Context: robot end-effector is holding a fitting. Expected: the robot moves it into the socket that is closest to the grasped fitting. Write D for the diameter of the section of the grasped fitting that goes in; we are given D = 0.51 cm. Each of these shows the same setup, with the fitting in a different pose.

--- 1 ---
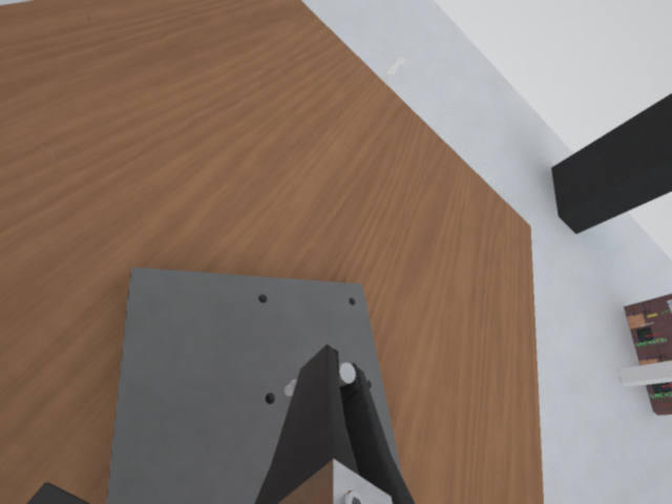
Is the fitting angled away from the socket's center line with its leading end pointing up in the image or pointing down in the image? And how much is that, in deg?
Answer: 0°
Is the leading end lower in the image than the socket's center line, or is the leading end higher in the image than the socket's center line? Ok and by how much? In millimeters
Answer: Higher, 1 mm
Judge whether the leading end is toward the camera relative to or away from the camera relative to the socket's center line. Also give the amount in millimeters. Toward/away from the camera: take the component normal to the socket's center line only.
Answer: Away, 1 mm
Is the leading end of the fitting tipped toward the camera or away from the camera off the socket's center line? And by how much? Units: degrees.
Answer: Toward, 4°

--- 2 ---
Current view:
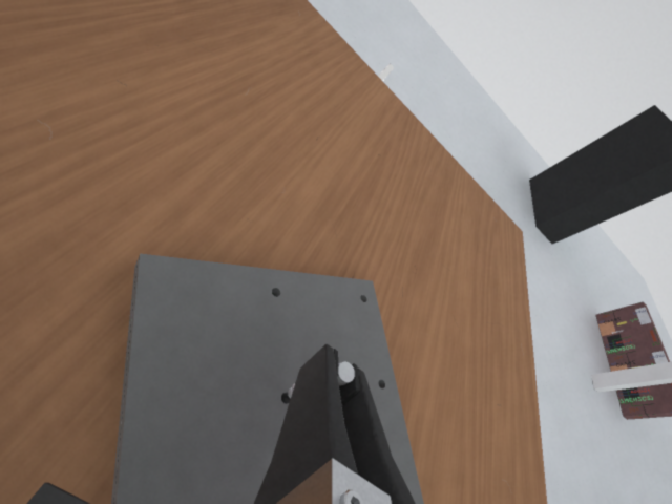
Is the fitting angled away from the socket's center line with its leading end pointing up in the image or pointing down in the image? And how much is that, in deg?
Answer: Down, 3°
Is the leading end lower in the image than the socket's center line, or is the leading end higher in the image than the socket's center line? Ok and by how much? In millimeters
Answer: Higher, 1 mm
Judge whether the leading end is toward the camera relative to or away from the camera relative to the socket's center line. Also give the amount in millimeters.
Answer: Away, 1 mm
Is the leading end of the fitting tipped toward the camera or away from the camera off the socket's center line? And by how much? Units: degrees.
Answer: Away, 3°

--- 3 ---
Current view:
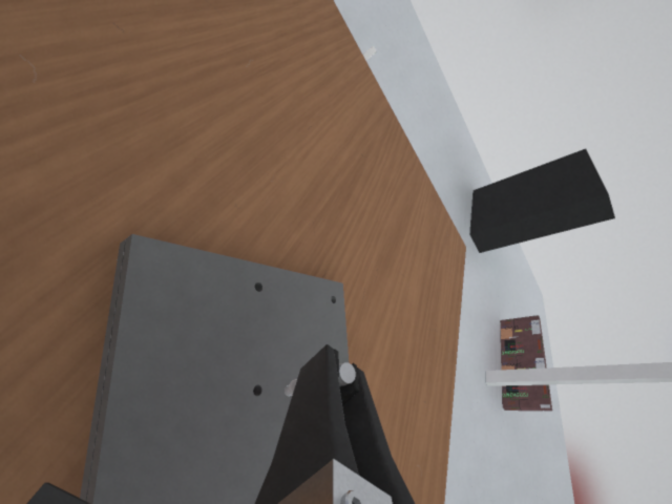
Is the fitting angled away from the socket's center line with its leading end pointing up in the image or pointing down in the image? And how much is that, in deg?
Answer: Down, 7°
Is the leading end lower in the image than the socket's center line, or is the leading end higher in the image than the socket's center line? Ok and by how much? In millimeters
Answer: 0 mm
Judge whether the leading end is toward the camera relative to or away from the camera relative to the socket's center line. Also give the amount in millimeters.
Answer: Away, 2 mm
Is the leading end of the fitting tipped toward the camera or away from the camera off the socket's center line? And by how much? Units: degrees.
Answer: Away, 13°

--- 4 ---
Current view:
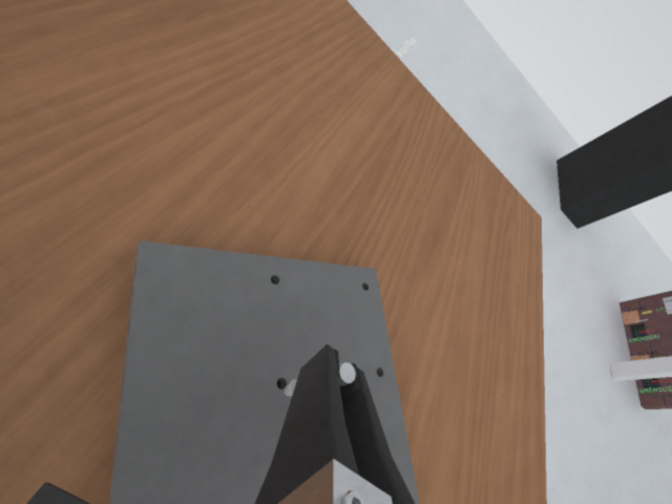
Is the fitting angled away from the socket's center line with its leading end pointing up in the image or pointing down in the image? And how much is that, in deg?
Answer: Down, 4°
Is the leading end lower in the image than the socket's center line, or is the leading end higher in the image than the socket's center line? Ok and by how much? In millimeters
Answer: Lower, 4 mm
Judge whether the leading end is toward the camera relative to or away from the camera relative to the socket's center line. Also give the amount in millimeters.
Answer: 0 mm
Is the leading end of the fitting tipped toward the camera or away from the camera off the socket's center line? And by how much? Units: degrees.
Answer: Toward, 3°

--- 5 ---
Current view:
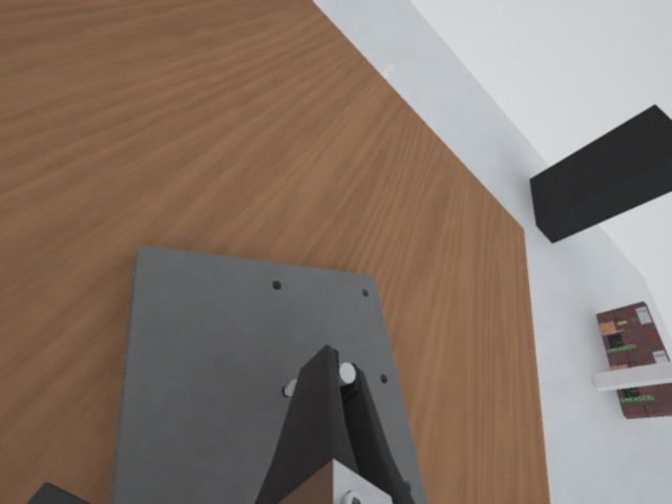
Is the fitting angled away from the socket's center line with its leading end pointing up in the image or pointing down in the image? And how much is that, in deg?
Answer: 0°
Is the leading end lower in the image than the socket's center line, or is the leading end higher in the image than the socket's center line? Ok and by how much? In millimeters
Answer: 0 mm
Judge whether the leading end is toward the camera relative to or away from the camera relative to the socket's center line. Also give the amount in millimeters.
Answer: 0 mm
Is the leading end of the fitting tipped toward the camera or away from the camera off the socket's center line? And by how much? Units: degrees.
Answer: 0°

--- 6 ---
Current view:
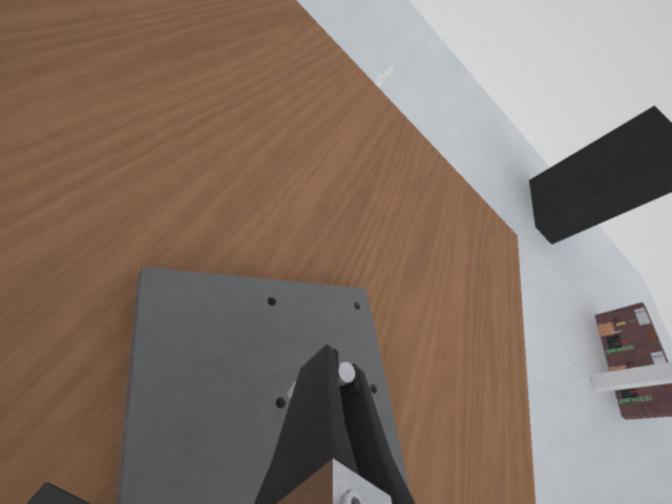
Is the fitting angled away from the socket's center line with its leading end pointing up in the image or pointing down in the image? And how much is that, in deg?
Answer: Down, 2°
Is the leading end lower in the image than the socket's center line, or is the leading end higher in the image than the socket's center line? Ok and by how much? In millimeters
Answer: Higher, 3 mm
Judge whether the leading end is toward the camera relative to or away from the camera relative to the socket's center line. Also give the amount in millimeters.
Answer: Toward, 2 mm
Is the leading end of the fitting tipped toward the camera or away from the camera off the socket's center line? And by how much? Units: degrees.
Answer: Away, 2°

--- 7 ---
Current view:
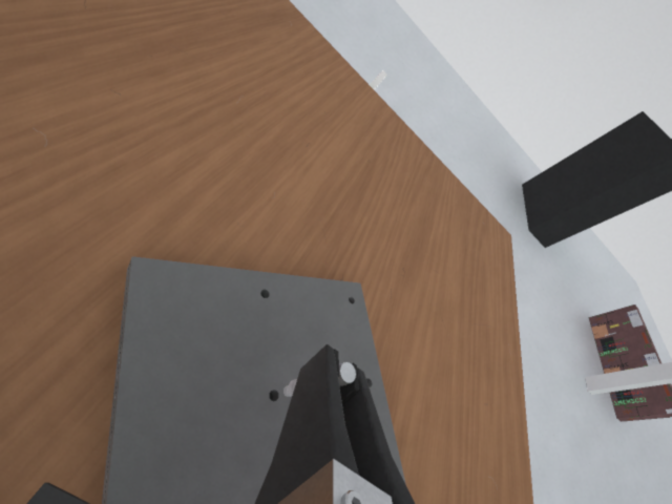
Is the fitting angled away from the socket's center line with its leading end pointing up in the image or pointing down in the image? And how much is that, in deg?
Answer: Up, 1°
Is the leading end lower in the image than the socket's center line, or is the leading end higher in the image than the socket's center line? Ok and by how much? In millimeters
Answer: 0 mm
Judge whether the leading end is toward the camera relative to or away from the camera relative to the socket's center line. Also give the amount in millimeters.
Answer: 0 mm
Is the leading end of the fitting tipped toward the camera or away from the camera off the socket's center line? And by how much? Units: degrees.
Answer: 0°
